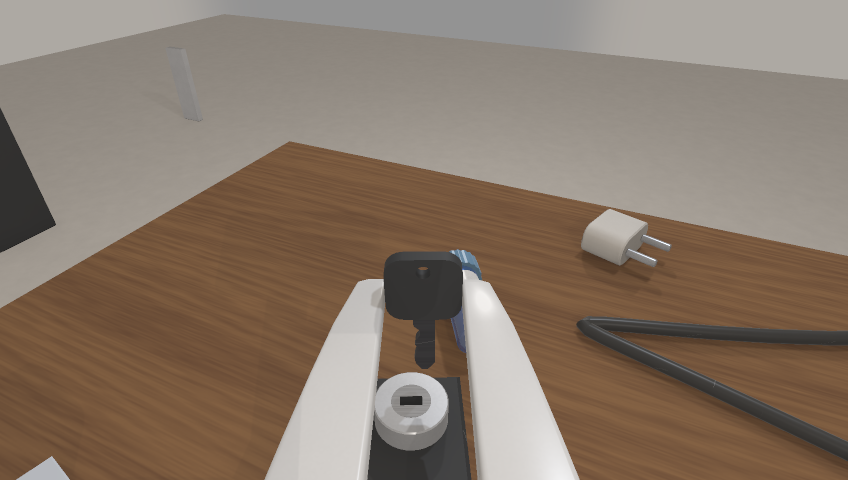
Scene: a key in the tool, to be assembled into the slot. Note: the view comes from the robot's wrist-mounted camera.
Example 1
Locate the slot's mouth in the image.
(411,400)
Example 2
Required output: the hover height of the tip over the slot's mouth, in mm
8.5
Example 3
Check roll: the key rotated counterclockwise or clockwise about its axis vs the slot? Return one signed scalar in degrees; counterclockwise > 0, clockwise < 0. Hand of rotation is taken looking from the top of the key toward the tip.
-2
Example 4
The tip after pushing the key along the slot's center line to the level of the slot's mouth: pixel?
(424,384)
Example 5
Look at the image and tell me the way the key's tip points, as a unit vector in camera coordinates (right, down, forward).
[0.01, 0.82, 0.57]
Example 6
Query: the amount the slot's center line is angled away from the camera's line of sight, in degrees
38
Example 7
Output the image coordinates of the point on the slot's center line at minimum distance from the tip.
(410,382)
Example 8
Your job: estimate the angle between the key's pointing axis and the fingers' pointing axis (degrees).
88
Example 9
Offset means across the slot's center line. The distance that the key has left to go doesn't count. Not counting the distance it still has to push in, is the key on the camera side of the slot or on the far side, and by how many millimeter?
On the far side, 6.4 mm.
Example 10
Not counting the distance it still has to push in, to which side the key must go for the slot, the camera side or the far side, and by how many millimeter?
To the camera side, 6.4 mm.
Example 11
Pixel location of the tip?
(424,365)
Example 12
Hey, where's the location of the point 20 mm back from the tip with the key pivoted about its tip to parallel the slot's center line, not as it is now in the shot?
(425,317)
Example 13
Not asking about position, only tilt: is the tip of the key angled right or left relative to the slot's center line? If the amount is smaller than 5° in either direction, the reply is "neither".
neither
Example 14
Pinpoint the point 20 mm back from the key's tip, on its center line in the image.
(423,318)
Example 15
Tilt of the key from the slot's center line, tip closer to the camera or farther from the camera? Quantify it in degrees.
1° farther
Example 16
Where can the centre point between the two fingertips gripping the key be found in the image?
(423,284)
